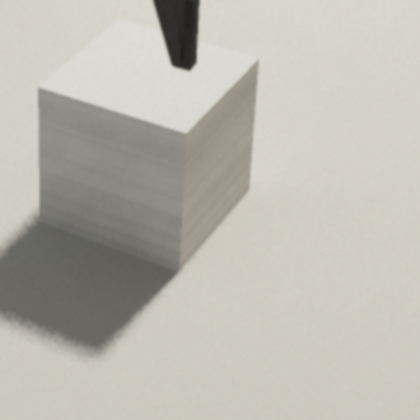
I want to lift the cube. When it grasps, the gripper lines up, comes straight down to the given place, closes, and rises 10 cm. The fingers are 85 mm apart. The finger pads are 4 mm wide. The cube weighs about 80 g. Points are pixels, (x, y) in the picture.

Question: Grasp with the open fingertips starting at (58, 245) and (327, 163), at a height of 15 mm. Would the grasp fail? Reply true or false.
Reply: true
